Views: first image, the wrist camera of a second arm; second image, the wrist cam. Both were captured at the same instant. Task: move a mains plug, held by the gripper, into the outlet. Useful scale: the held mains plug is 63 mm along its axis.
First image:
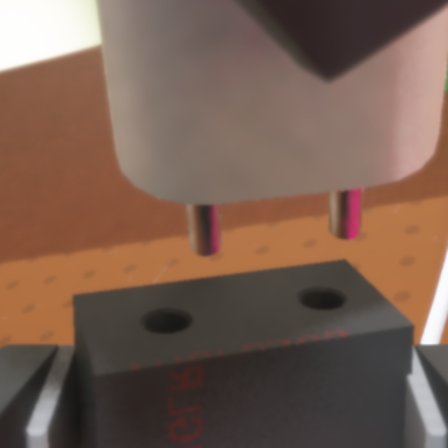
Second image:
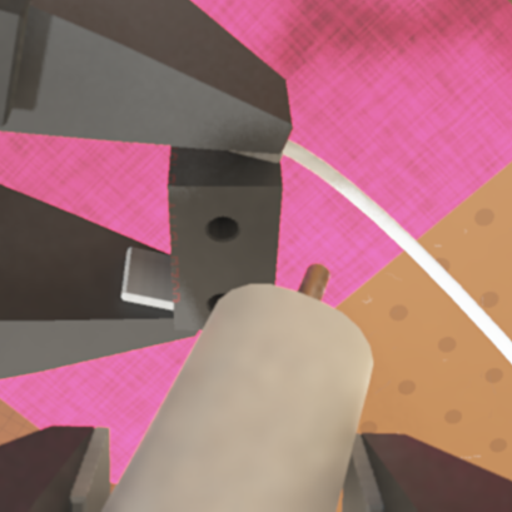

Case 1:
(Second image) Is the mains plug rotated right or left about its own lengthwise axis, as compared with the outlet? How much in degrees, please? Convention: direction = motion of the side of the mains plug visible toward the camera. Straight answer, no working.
10 deg right
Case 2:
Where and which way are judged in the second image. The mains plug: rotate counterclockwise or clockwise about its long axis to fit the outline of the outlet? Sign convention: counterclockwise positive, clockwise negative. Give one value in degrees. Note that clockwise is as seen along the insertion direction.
10
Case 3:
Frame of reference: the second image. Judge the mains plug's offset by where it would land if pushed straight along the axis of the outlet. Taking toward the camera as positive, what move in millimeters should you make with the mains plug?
10.3 mm
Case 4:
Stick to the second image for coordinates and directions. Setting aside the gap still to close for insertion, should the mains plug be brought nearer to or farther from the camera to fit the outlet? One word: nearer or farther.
nearer
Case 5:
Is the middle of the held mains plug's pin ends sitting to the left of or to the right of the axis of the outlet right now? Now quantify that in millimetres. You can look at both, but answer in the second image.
14.3 mm right
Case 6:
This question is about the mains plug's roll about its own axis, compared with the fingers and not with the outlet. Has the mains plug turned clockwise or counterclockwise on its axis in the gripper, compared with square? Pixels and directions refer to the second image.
Clockwise
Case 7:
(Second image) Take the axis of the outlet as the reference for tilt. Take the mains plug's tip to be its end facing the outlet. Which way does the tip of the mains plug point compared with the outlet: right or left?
Right
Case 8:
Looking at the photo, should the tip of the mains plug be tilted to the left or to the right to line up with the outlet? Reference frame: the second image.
To the left.
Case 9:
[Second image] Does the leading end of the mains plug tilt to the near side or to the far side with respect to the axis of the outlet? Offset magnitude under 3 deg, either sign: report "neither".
Far side
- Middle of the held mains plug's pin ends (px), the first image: [275, 239]
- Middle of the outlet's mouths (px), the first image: [246, 309]
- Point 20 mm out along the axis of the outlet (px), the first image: [247, 143]
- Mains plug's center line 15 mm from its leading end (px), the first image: [274, 151]
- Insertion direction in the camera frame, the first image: [0.00, 0.98, 0.21]
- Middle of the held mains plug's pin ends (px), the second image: [304, 309]
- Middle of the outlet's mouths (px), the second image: [222, 268]
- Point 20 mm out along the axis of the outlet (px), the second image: [222, 361]
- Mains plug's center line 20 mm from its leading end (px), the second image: [274, 386]
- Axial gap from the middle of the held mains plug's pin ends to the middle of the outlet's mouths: 1.5 mm
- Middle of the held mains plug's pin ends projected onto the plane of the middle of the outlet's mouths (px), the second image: [303, 303]
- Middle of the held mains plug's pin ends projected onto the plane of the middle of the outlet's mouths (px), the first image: [275, 249]
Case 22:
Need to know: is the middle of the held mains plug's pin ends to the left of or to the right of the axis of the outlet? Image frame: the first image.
Right
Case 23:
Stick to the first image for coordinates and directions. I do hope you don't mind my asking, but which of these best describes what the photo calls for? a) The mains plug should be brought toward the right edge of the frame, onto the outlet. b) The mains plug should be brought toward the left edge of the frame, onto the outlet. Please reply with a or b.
b
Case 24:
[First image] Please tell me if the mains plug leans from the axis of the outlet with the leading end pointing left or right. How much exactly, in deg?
1 deg right
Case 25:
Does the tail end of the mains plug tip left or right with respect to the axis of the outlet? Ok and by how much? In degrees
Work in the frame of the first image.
1 deg left
